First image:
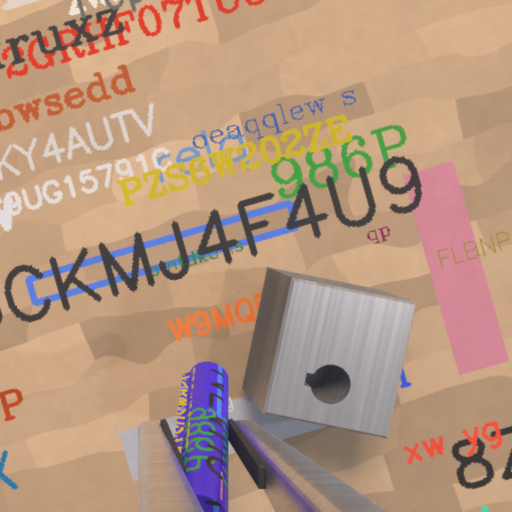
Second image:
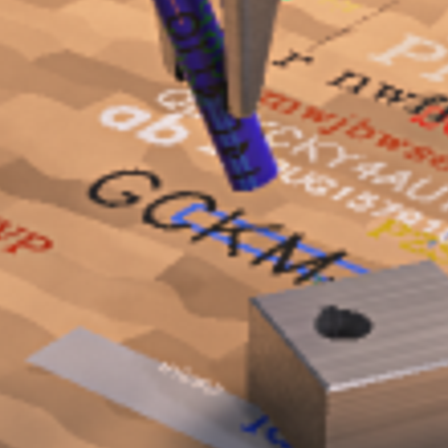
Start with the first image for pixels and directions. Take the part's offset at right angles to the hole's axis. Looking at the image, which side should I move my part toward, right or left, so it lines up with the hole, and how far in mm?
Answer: Right, 37 mm

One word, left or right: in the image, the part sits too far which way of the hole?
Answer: left

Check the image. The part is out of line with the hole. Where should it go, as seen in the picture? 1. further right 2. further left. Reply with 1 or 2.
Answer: 1

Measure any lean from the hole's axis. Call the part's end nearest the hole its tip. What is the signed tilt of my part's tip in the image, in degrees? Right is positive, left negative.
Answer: 14°

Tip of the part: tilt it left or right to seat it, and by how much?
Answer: Left by 14°

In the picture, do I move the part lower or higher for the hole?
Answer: Move it lower in the picture.

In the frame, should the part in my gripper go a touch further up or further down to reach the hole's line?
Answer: down

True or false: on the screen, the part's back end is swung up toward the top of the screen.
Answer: False

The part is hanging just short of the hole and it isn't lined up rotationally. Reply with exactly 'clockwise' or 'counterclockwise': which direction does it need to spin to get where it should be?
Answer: clockwise

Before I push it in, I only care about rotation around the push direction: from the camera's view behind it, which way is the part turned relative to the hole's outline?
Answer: Counterclockwise
